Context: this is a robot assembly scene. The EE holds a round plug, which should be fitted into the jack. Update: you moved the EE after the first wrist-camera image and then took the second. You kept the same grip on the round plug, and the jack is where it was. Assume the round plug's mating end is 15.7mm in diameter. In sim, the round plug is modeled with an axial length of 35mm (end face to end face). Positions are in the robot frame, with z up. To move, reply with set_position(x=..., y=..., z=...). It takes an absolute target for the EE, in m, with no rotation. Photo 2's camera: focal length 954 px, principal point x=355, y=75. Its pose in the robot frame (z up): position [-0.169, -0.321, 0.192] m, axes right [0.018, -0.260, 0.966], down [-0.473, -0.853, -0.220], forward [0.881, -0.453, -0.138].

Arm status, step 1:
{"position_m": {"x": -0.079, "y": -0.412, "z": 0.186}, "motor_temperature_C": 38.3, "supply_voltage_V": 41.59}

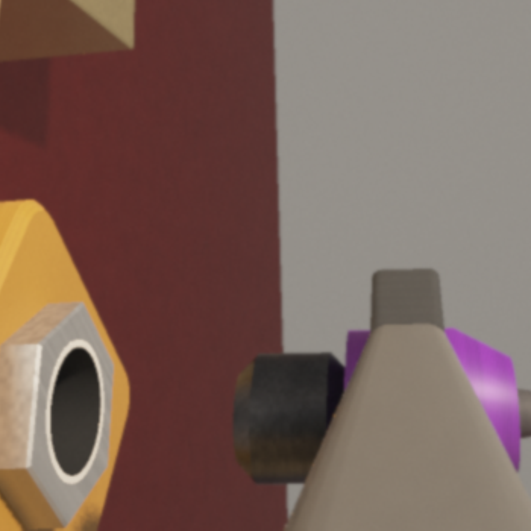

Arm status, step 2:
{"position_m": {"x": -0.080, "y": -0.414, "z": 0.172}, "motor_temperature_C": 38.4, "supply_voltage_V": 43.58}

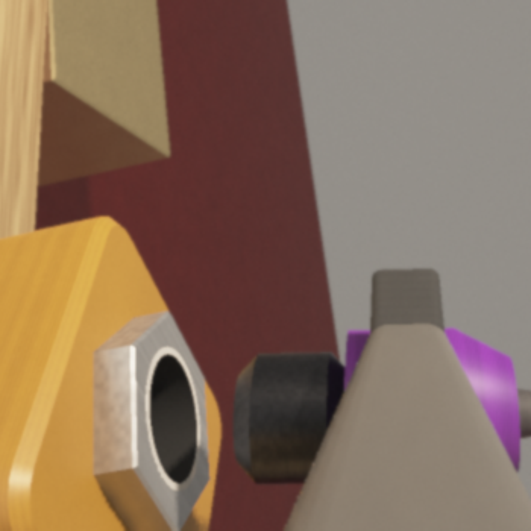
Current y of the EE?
-0.414 m
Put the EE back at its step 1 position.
set_position(x=-0.079, y=-0.412, z=0.186)
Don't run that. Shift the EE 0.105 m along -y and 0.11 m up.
set_position(x=-0.080, y=-0.519, z=0.282)
